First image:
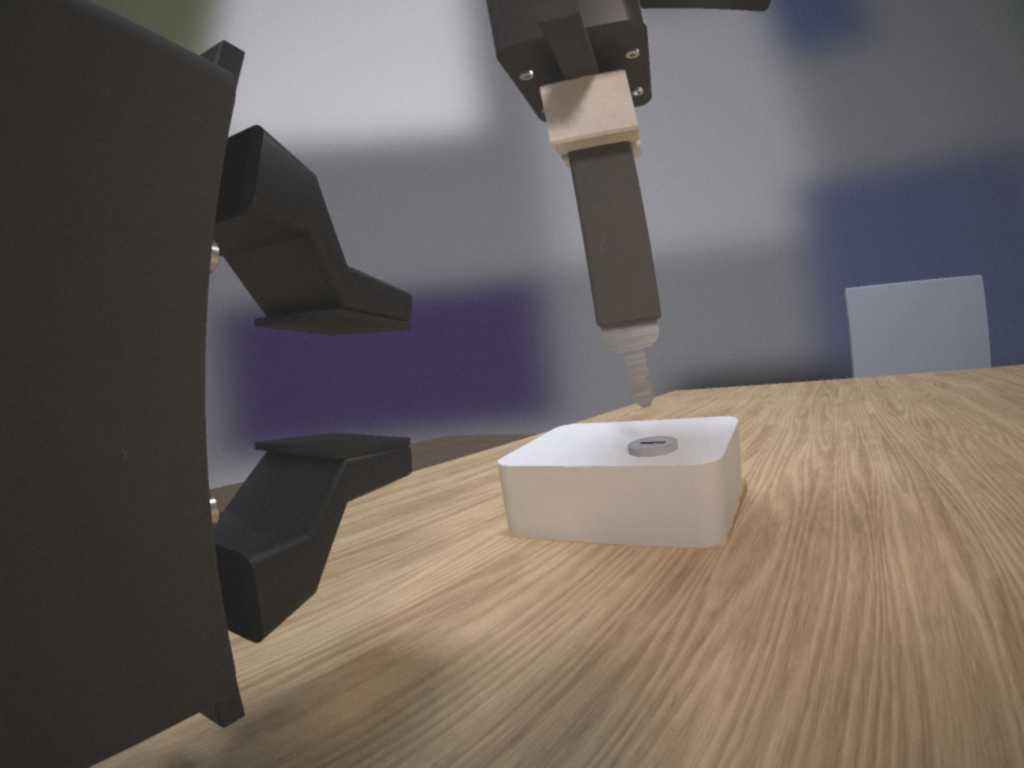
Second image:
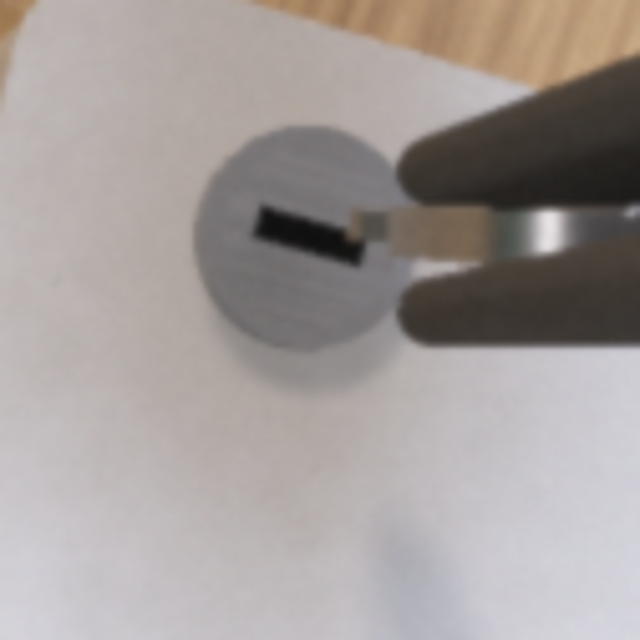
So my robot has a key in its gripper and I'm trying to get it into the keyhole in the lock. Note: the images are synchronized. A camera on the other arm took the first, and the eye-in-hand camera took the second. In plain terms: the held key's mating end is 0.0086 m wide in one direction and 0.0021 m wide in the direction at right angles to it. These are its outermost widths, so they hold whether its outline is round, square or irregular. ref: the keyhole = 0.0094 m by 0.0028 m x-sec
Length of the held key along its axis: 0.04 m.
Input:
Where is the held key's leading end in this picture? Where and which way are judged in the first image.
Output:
x=647, y=407

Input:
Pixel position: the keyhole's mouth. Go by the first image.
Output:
x=652, y=442

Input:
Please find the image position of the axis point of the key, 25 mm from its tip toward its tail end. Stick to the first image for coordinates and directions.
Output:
x=632, y=337

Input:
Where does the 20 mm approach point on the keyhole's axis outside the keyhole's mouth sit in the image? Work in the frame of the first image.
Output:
x=646, y=387

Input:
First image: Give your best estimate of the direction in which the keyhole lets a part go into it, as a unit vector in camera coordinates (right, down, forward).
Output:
[0.15, 0.98, 0.11]

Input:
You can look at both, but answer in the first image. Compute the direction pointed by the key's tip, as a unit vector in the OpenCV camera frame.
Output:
[0.21, 0.98, -0.04]

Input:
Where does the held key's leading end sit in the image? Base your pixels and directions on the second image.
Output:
x=371, y=223

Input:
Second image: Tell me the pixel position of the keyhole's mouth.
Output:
x=310, y=236

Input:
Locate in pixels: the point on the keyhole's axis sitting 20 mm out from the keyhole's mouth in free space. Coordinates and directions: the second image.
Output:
x=395, y=210

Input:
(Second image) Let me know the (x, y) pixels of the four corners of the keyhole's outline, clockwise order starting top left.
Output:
x=260, y=203, x=369, y=235, x=360, y=269, x=251, y=237

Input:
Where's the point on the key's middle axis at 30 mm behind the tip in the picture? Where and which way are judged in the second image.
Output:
x=575, y=236

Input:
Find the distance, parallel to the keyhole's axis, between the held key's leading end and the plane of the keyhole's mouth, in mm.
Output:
13.0 mm

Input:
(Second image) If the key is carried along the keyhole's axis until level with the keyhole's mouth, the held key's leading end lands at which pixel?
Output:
x=317, y=239

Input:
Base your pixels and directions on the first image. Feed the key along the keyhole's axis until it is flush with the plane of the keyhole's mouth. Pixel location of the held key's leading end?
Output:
x=650, y=442

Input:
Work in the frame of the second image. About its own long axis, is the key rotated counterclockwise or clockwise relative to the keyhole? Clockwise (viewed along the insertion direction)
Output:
counterclockwise

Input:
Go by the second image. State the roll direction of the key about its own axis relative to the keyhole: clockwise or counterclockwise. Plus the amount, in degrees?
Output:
counterclockwise, 15°

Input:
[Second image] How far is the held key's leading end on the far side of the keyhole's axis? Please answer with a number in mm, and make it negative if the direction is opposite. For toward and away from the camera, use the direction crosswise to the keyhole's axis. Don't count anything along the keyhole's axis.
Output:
0.5

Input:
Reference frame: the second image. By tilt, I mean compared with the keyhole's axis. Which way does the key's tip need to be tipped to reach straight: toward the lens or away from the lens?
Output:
Away from the lens, by 3°.

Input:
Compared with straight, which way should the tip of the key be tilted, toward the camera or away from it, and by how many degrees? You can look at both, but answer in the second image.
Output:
Away from the camera, 3°

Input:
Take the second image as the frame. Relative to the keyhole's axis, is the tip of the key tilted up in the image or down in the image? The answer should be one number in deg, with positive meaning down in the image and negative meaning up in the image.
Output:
-8

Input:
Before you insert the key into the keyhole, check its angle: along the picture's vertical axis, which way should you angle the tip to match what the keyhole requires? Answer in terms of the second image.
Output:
Down
